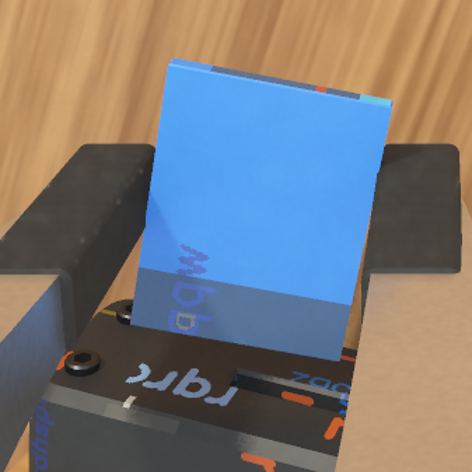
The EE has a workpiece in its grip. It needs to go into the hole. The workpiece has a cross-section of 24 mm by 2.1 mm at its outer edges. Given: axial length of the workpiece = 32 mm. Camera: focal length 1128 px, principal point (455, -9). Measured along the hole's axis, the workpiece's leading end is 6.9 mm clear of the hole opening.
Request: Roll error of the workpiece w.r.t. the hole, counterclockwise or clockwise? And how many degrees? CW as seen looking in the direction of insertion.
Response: 14° counterclockwise

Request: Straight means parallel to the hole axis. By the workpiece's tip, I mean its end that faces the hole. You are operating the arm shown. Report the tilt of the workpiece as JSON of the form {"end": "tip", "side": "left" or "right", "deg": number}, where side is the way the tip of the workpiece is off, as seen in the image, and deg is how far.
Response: {"end": "tip", "side": "left", "deg": 5}

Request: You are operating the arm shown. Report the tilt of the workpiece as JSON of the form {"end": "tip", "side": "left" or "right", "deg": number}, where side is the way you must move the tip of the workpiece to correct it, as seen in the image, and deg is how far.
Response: {"end": "tip", "side": "right", "deg": 5}

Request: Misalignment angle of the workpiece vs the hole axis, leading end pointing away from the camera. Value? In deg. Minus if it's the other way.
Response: 2

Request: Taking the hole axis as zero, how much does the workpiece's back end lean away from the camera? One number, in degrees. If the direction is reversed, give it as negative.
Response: -2
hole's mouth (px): (331, 400)
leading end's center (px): (236, 339)
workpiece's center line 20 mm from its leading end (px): (264, 182)
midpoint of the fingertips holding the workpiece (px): (270, 175)
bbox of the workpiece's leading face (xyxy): [129, 315, 341, 363]
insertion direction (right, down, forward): [-0.11, 0.96, 0.25]
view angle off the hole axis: 55°
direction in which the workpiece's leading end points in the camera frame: [-0.20, 0.94, 0.27]
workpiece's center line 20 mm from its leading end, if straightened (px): (248, 178)
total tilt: 6°
